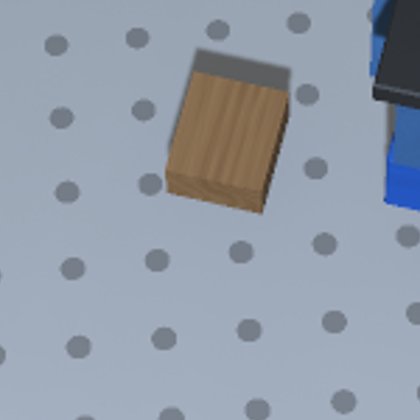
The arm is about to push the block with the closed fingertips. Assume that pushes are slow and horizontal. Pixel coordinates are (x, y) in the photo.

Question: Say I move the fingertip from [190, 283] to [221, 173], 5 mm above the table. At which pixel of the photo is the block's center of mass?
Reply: [228, 142]

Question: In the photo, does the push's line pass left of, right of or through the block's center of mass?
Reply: Through it

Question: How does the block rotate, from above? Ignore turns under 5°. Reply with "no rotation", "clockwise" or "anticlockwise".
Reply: no rotation
